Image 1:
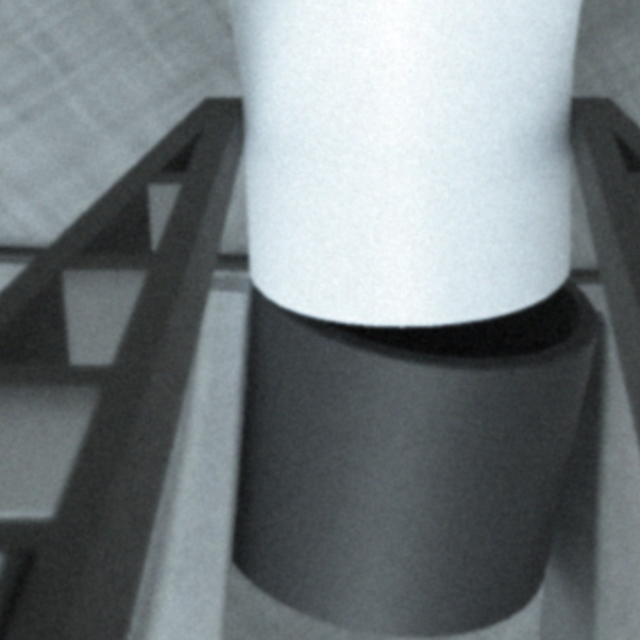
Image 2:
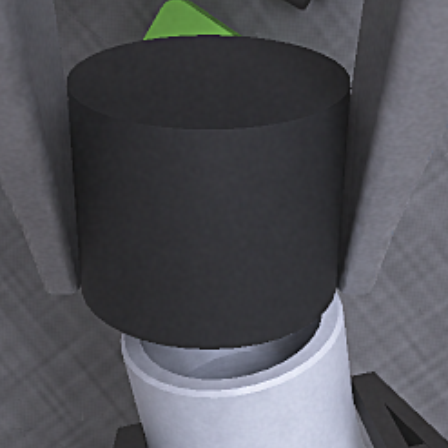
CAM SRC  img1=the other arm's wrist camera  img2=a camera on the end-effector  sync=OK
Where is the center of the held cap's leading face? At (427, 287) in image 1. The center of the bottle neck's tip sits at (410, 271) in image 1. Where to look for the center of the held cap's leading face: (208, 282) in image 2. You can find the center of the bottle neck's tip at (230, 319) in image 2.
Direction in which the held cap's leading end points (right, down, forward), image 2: [0.00, 0.84, 0.55]
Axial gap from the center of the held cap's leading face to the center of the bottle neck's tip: 4 mm
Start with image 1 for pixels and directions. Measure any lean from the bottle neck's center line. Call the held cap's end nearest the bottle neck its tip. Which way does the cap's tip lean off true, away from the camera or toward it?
Toward
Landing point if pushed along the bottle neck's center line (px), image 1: (426, 255)
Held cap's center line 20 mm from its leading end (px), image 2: (208, 158)
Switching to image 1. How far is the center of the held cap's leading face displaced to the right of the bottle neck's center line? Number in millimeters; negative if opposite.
2
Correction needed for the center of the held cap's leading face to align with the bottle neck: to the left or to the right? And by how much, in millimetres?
Left, 2 mm
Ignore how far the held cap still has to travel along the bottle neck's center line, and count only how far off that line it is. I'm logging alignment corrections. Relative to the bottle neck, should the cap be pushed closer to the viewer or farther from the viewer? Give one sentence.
It should be pushed closer to the viewer.
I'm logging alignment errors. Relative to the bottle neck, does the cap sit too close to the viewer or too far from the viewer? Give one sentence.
It sits too far from the viewer.
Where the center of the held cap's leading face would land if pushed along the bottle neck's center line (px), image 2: (212, 301)
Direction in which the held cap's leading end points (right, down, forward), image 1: [0.16, -0.94, -0.30]
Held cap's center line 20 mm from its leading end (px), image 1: (398, 447)
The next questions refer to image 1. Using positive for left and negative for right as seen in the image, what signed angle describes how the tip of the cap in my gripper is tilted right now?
-10°
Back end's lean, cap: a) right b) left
b
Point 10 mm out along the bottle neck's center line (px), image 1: (411, 359)
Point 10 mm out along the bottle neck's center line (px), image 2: (219, 264)
